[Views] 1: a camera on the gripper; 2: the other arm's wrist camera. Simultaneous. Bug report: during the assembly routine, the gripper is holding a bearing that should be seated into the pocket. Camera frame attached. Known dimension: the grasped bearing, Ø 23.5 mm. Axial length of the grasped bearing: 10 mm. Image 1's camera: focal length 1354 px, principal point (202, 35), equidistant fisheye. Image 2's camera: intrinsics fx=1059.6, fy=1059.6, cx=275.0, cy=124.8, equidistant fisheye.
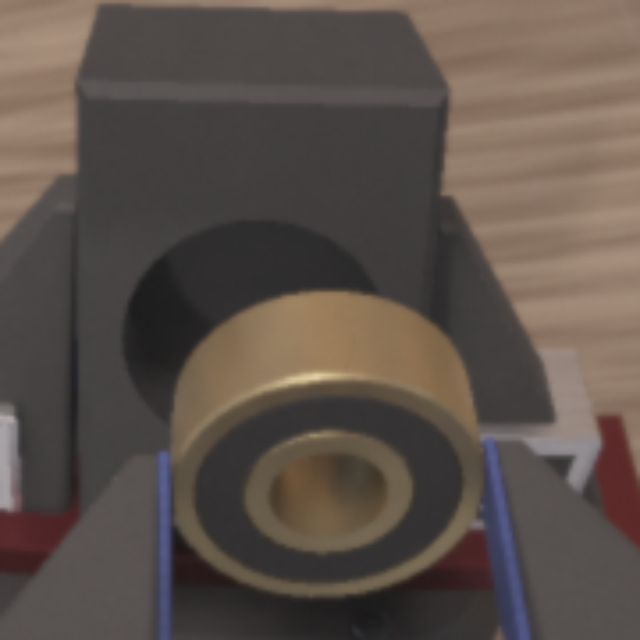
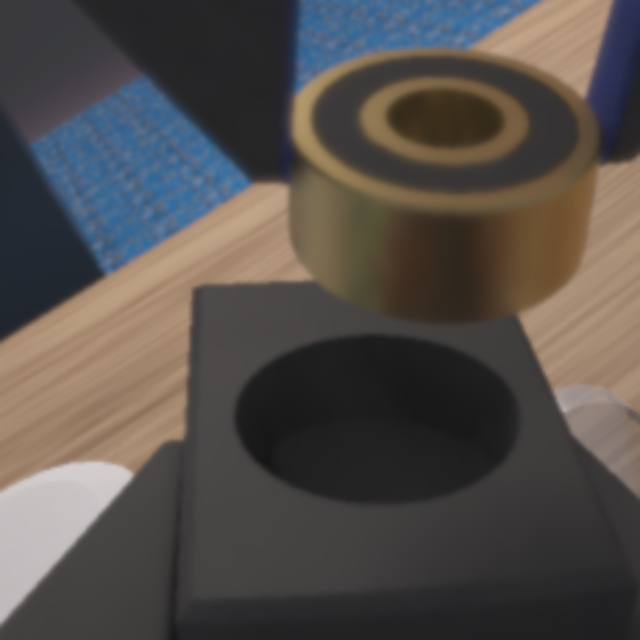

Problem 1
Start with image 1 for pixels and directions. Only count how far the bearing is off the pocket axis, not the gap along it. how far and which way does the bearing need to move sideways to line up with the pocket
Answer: 5 mm left
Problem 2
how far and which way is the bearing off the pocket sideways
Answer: 5 mm right
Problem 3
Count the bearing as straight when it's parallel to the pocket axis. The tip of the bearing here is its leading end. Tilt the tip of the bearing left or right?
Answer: Left
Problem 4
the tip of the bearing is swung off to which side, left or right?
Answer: right
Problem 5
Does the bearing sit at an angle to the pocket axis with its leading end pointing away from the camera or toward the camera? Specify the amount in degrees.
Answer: toward, 10 degrees
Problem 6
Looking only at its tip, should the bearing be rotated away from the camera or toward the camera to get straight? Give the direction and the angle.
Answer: Away from the camera, 10°
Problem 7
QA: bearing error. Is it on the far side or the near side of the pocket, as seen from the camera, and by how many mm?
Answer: Near side, 2 mm
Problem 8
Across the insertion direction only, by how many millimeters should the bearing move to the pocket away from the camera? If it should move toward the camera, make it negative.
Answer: +2 mm
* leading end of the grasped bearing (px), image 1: (322, 409)
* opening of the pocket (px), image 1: (254, 340)
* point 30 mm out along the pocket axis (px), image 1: (268, 539)
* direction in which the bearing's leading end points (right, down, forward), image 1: [0.02, -0.43, 0.90]
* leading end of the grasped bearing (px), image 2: (437, 224)
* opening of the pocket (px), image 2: (377, 410)
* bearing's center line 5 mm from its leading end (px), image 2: (441, 171)
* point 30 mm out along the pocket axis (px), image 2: (386, 65)
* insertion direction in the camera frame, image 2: [0.02, 0.93, 0.36]
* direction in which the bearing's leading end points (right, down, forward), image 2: [0.03, 0.86, 0.51]
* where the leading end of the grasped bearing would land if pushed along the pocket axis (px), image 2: (428, 390)
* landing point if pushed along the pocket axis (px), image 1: (308, 318)
